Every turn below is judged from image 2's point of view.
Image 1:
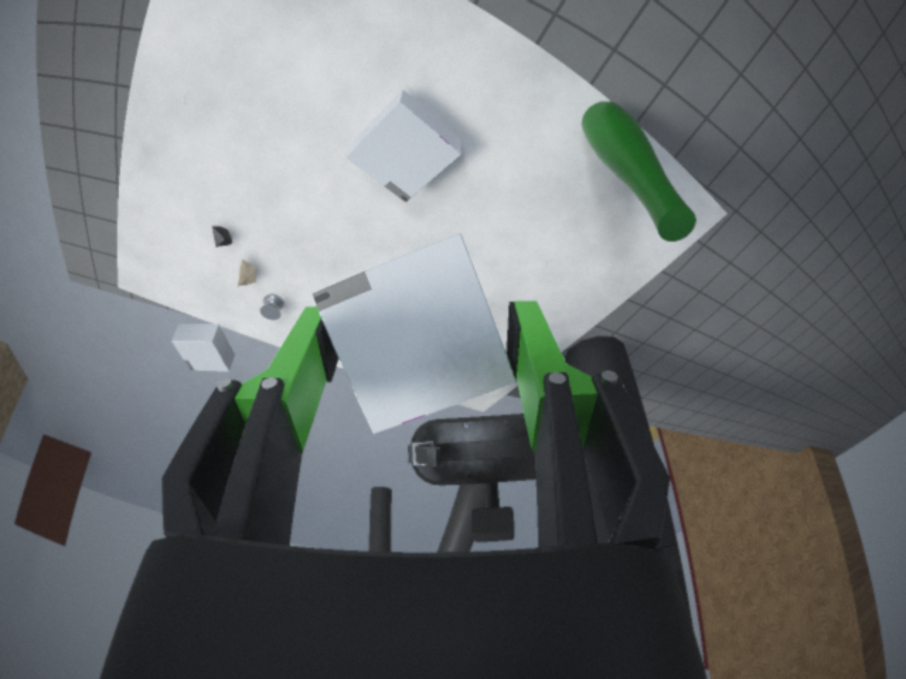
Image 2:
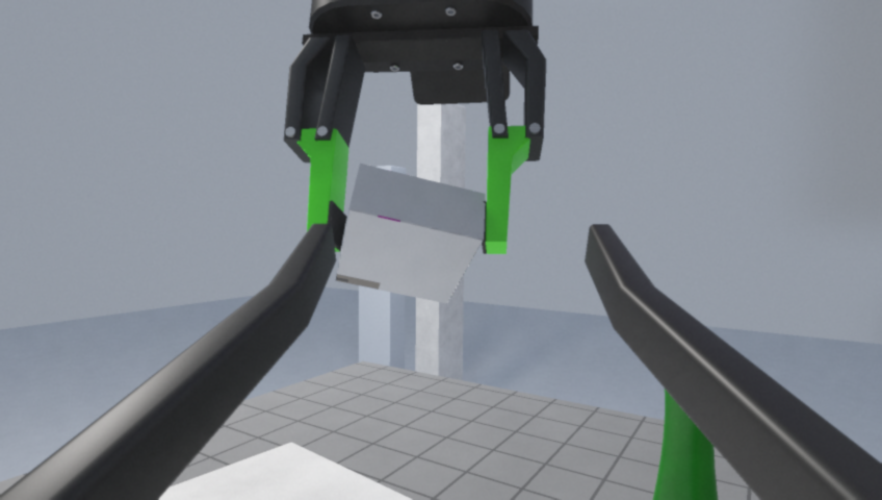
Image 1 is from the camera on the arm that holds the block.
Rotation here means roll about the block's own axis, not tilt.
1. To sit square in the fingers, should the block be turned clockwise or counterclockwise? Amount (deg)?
counterclockwise, 20°

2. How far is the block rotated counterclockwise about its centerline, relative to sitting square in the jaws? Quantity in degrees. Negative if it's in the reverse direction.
-20

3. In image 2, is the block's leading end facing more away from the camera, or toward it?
toward
